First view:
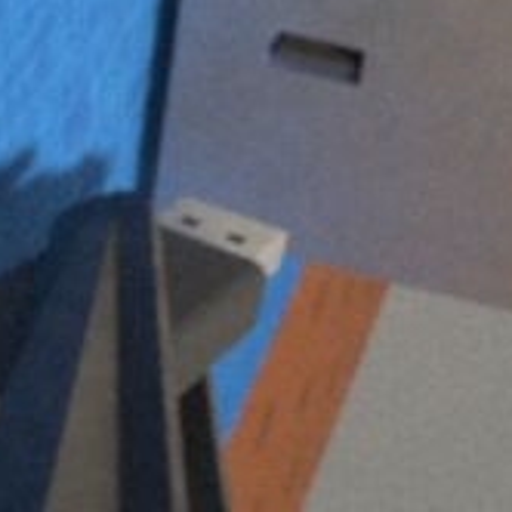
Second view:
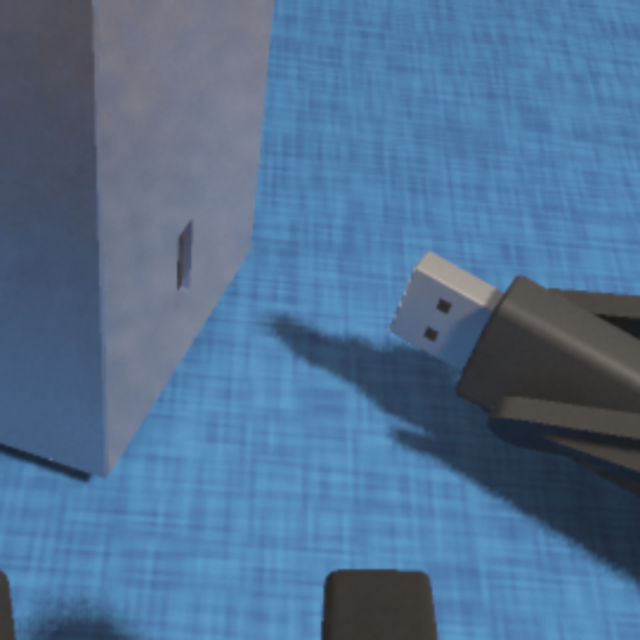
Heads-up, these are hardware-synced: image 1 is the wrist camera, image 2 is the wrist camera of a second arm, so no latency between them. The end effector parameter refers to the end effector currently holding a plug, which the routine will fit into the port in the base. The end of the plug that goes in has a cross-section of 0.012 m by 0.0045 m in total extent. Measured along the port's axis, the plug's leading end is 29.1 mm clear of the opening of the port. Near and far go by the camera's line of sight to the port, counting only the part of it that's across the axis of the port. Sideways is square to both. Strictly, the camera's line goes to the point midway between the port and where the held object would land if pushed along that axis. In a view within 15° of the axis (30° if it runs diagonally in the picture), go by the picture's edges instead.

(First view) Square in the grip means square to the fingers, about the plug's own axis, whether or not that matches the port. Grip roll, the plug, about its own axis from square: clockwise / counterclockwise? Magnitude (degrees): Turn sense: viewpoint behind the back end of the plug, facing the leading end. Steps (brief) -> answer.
Across its leading end, its midline runs from (182, 213) to (283, 250)
Square in the fingers, that would run from (183, 236) to (283, 227)
So it's rolled about 26° clockwise
Answer: clockwise, 26°

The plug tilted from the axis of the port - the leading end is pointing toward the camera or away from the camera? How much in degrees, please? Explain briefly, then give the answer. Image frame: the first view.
Leading end at (232, 231)
10 mm back along its center line: (190, 263)
If it were straight, that would be at (201, 278)
The difference has a component of 5.9 px toward the camera
At about 7.84 px/mm, that's 5.9 / 7.84 = 0.8 mm
Its back end leans asin(0.8 / 10) = 5° that way, so its leading end points away from the camera
Answer: away, 5°

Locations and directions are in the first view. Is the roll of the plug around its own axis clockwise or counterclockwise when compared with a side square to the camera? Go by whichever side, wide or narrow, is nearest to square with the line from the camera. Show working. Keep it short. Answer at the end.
Across its leading end, its midline runs from (182, 213) to (283, 250)
Square to the camera, that would run from (198, 188) to (266, 275)
So it's rolled about 36° counterclockwise
Answer: counterclockwise

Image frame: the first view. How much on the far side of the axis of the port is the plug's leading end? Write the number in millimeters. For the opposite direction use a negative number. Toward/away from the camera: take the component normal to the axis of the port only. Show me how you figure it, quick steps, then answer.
The first view: leading end at (232, 231), port at (313, 57)
The second view: leading end at (407, 290), port at (184, 264)
Let g be the gap along the axis, d the offset away from the first view's camera, and s the offset to the right in the first view
s ≈ 3.2 mm
In the first view it looks 20.4 mm out along the axis: 0.46 g + 0.89 d - 0.02 s = 20.4
In the second view it looks 29.6 mm out along the axis: 0.96 g + 0.27 d - 0.1 s = 29.6
Solving: g = 28.9 mm, d = 8.1 mm
Answer: +8.1

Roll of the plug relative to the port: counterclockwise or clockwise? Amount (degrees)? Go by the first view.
0°

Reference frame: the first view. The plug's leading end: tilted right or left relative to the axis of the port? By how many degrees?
right, 11°

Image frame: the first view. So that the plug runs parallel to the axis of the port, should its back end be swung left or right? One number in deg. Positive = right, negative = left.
+11

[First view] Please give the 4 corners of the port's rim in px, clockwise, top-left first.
(268, 27), (366, 51), (359, 87), (262, 63)

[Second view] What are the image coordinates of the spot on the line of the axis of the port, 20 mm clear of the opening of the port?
(324, 309)

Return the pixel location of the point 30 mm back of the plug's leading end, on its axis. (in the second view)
(601, 399)

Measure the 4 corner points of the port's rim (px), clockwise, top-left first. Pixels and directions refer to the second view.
(193, 216), (189, 290), (175, 311), (178, 237)

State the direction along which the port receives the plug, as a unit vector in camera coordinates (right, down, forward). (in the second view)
[-0.94, -0.32, 0.10]

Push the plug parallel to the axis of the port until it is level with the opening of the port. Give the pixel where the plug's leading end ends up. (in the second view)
(208, 228)

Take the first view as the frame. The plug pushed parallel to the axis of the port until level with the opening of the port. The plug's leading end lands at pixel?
(305, 118)

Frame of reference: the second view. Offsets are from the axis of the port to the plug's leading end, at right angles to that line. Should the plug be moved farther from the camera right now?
No

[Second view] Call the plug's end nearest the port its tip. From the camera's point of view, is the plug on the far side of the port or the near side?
The far side

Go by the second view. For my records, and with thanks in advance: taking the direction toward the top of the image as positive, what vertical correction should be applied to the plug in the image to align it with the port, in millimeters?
-5.6 mm

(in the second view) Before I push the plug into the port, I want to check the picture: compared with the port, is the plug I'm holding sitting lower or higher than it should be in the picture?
higher
